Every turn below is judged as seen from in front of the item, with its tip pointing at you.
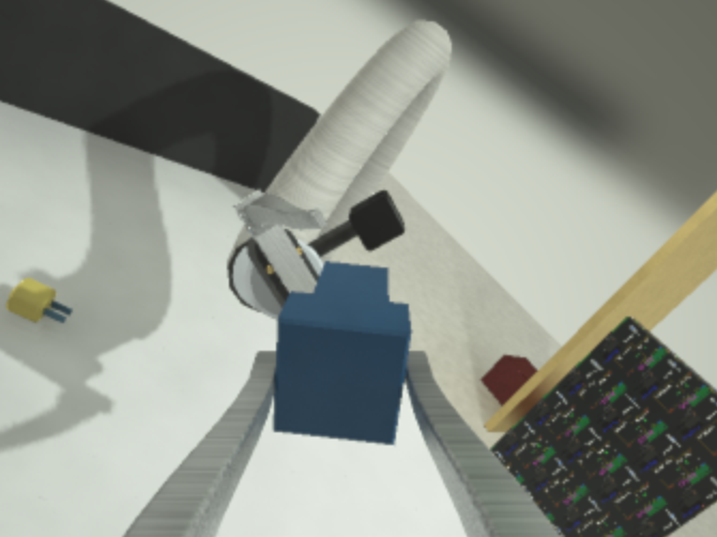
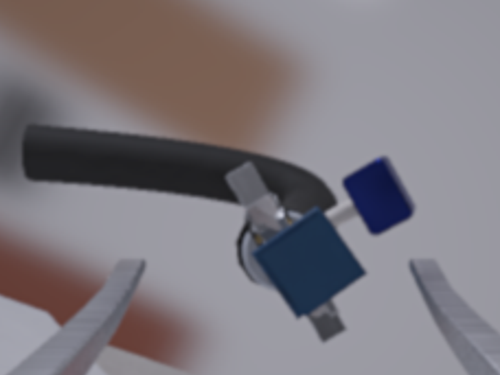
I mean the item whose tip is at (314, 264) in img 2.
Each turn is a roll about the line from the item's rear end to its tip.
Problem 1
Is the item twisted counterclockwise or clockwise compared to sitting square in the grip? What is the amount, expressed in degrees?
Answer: 5° counterclockwise
